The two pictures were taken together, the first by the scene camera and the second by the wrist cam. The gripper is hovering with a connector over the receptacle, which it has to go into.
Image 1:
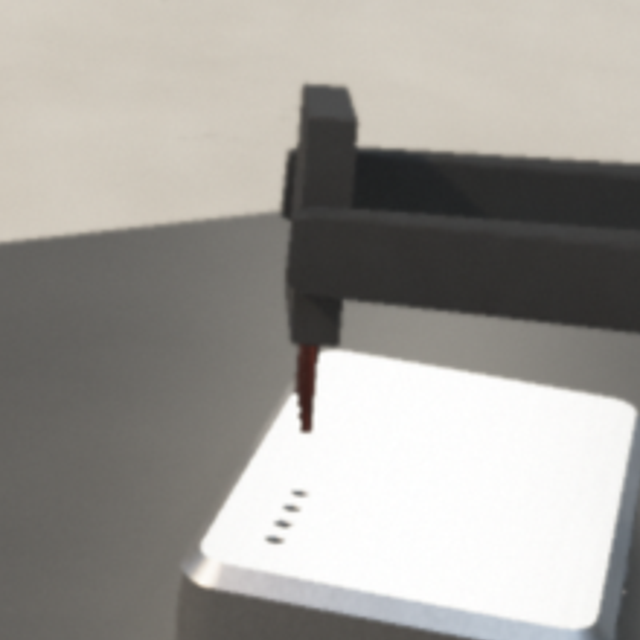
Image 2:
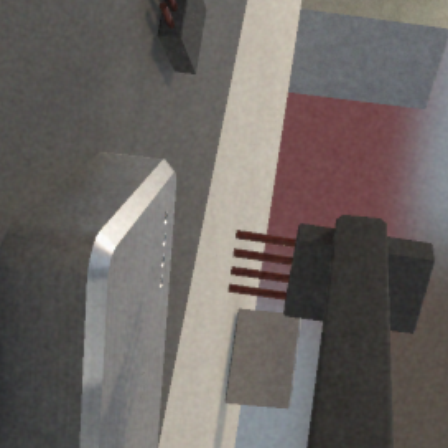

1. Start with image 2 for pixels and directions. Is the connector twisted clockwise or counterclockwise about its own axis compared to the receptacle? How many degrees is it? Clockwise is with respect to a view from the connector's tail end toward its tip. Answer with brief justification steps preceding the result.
Across its tip, its midline runs from [228, 290] to [236, 230]
Matched to the receptacle, that would run from [226, 296] to [237, 226]
So it's rolled about 15° counterclockwise
Answer: 15° counterclockwise
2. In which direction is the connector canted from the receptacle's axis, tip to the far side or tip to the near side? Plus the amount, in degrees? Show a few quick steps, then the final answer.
Tip at [232, 261]
30 mm back along its center line: [420, 288]
If it were straight, that would be at [423, 281]
The difference has a component of 1.3 px to the far side
At about 0.81 px/mm, that's 1.3 / 0.81 = 1.6 mm
Its tail end leans asin(1.6 / 30) = 3° that way, so its tip points to the near side
Answer: 3° to the near side
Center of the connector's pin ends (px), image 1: [303, 412]
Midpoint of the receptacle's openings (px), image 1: [287, 515]
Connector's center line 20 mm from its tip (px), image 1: [320, 210]
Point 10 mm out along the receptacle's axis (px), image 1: [297, 420]
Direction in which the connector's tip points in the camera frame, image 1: [-0.09, 0.98, 0.18]
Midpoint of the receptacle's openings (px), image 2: [163, 249]
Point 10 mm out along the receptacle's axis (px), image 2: [229, 256]
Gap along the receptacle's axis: 10.5 mm
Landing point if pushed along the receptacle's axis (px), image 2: [163, 254]
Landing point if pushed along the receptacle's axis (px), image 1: [292, 513]
